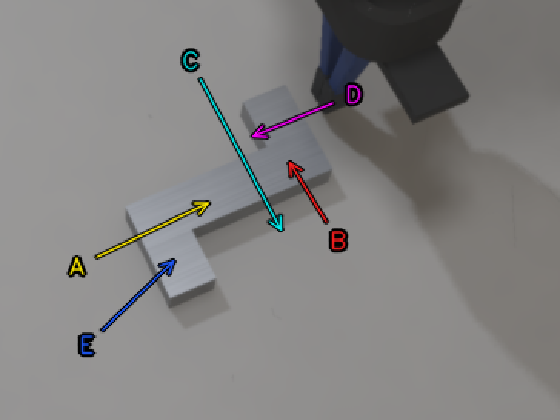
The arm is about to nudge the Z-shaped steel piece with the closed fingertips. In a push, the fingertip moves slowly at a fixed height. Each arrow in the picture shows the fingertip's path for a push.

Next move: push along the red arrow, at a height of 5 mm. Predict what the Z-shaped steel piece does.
It slides, and turns counterclockwise by about 20° (seen from above).
